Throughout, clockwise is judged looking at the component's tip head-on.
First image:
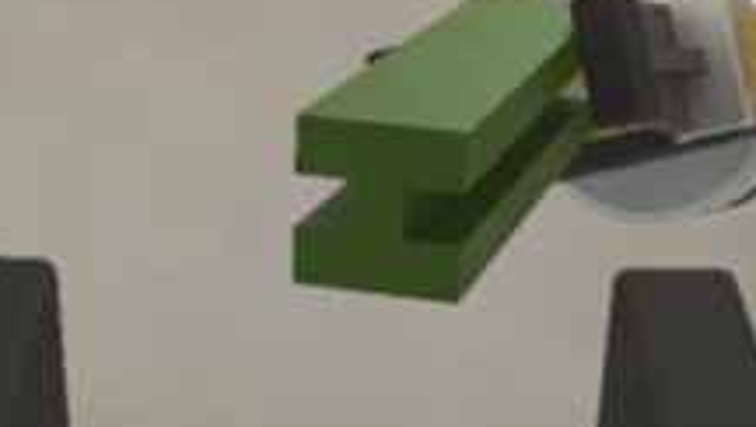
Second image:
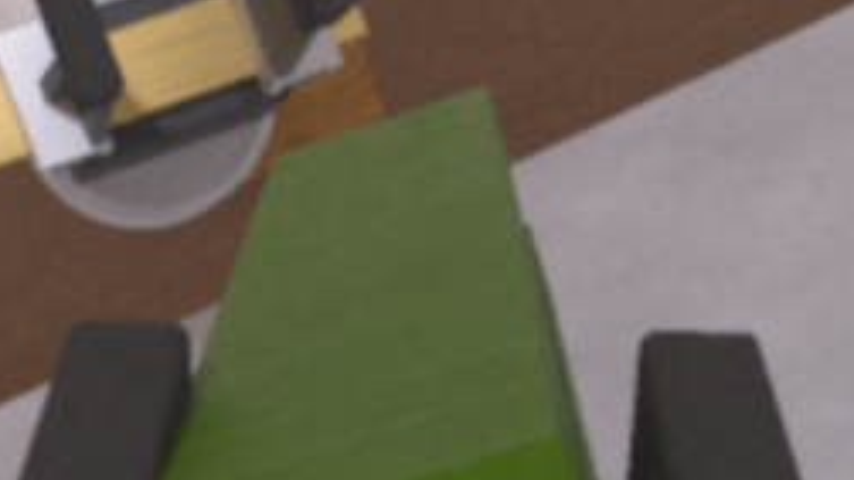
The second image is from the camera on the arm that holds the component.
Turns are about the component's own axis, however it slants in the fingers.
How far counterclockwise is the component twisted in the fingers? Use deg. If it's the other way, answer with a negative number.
-20
